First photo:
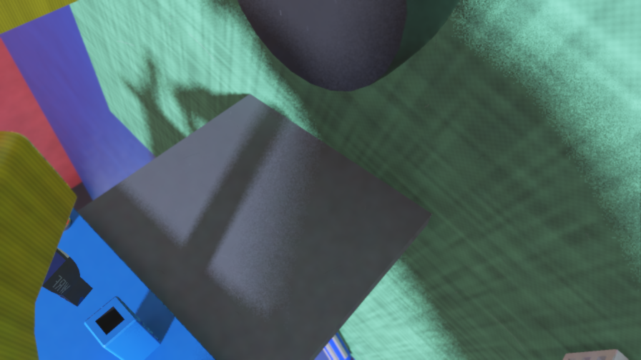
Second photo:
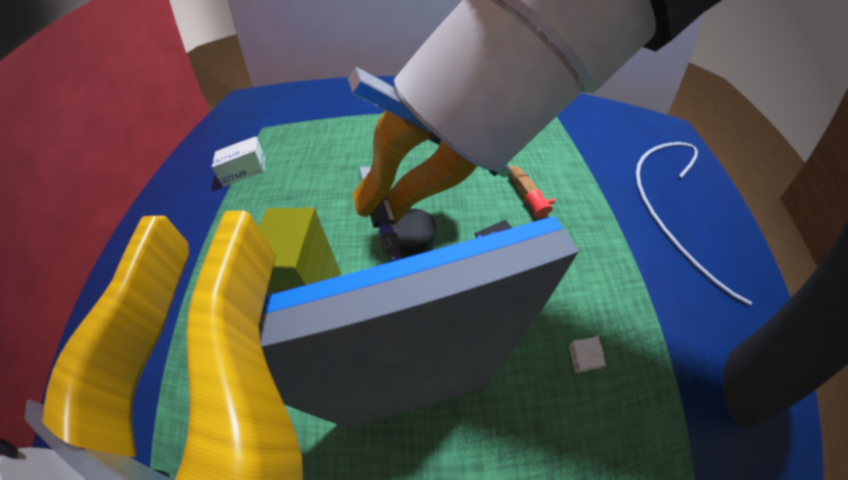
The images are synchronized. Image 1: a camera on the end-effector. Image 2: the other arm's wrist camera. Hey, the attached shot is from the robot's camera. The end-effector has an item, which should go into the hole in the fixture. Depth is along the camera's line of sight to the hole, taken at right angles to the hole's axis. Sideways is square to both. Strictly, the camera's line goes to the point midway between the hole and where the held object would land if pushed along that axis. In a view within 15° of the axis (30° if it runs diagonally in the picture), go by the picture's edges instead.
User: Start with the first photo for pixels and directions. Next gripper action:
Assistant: Twist the item 16° clockwise, as seen from its rear end. Then push it straight in.

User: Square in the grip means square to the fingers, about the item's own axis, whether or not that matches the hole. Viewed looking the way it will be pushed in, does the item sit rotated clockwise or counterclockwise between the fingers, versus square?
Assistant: clockwise

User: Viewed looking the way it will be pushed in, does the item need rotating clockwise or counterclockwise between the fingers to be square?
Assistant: counterclockwise
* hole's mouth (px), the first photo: (109, 320)
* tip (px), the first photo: (77, 293)
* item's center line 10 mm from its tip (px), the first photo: (53, 272)
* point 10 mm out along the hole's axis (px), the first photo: (91, 304)
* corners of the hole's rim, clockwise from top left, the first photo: (94, 321), (113, 306), (124, 319), (106, 335)
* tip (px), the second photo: (396, 262)
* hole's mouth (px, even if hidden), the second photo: (407, 294)
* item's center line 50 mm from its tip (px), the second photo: (371, 186)
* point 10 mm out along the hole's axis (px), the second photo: (400, 273)
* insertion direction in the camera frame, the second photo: [0.32, 0.75, -0.57]
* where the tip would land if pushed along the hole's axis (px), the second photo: (407, 294)
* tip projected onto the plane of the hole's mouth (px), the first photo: (109, 319)
